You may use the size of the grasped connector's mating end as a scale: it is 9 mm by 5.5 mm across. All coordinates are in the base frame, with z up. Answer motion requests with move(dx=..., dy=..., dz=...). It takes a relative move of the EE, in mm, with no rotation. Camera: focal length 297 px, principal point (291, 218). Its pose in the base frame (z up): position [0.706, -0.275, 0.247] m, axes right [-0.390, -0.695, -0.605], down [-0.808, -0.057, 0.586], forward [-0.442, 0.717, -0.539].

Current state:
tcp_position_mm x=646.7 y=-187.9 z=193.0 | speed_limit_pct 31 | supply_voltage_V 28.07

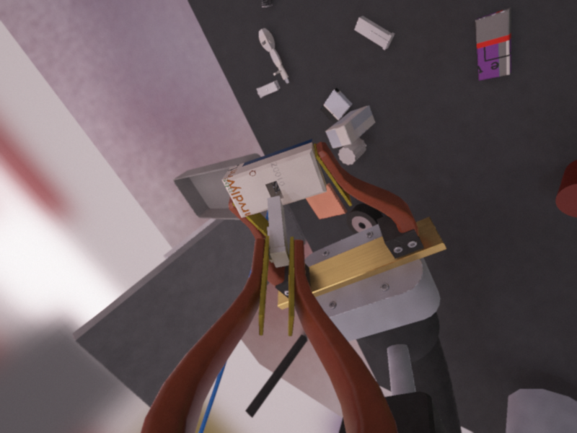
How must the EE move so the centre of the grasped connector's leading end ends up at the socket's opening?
move(dx=3.0, dy=4.0, dz=-5.3)

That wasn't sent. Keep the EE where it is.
move(dx=0.0, dy=0.0, dz=0.0)

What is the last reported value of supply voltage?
28.07 V
